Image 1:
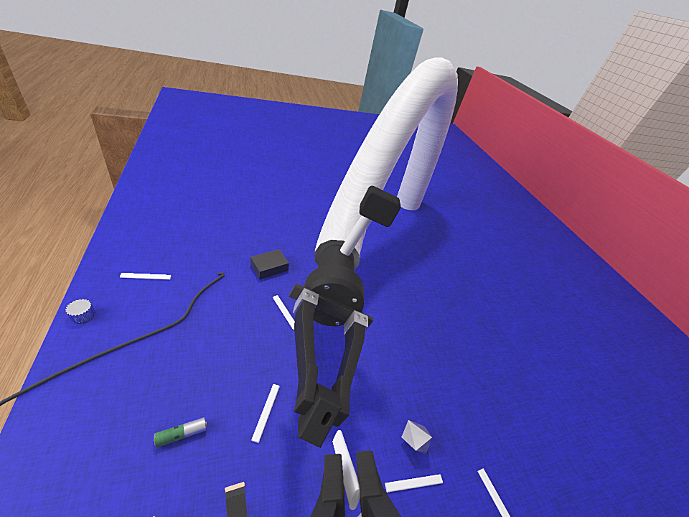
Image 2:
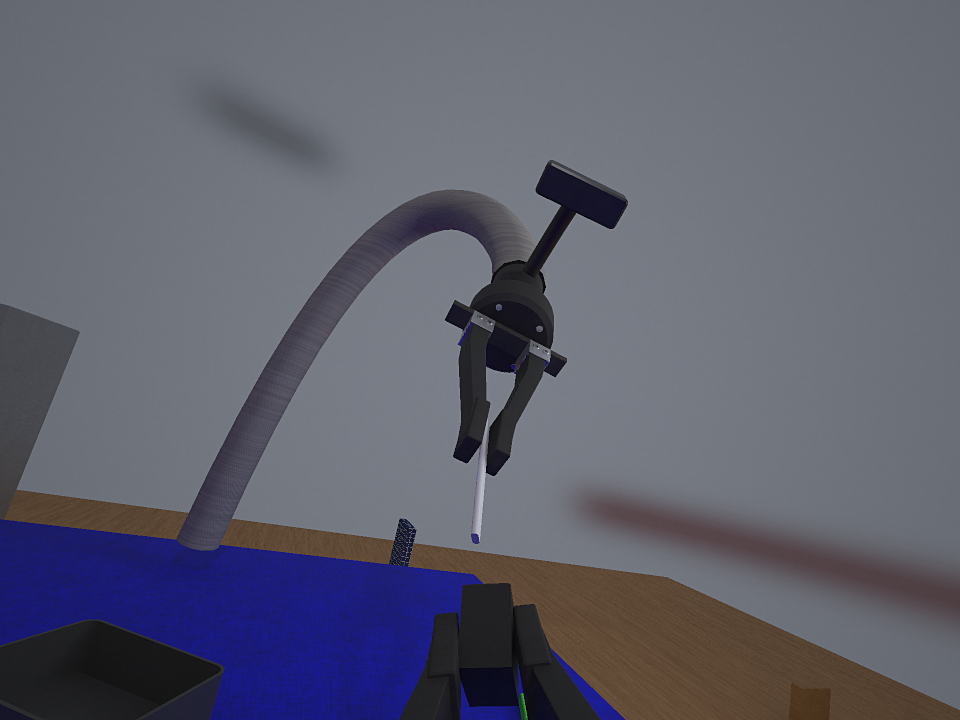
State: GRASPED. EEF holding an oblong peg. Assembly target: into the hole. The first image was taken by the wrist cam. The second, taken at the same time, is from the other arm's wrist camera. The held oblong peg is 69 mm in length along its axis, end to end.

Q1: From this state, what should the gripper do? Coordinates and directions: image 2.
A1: Swing the oblong peg's tail end 2 degrees to the left and 5 degrees away from the viewer, pivoting on its tip. Move the oblong peg 4.5 mm to the right and 1.3 mm away from the viewer. Then guide it straight in.
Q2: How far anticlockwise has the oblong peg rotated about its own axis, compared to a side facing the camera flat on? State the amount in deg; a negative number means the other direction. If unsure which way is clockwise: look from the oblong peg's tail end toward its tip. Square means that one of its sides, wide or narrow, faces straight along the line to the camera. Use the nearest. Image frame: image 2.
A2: -10
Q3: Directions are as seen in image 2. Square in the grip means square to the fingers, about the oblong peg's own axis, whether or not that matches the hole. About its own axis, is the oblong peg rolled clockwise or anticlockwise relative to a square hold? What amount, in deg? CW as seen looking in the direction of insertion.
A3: 32 degrees clockwise
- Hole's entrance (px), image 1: (326, 419)
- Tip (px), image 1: (337, 437)
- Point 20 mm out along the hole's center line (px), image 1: (329, 432)
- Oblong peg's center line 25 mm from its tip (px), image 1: (342, 454)
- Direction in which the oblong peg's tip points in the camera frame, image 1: [-0.16, 0.13, 0.98]
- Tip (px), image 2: (475, 538)
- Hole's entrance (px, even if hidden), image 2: (483, 598)
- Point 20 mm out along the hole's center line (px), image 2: (484, 553)
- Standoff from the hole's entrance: 26.0 mm
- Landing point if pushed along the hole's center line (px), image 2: (472, 596)
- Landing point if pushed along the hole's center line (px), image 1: (332, 419)
